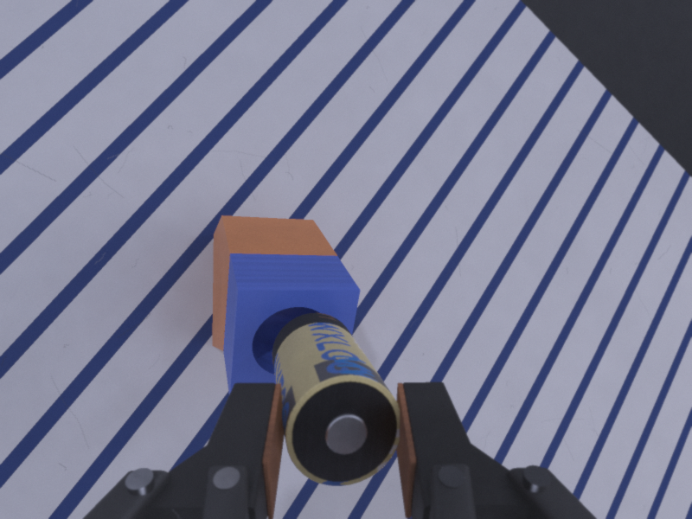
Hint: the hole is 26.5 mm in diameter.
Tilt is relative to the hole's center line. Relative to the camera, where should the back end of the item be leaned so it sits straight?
Away from the camera
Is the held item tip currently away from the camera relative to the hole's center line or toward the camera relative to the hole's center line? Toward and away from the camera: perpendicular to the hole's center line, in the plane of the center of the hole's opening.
away
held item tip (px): [313, 352]
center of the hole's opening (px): [293, 342]
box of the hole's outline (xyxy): [252, 307, 332, 376]
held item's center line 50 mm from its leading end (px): [345, 432]
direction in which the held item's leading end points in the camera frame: [-0.20, -0.17, 0.97]
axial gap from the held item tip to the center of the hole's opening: 6.0 mm
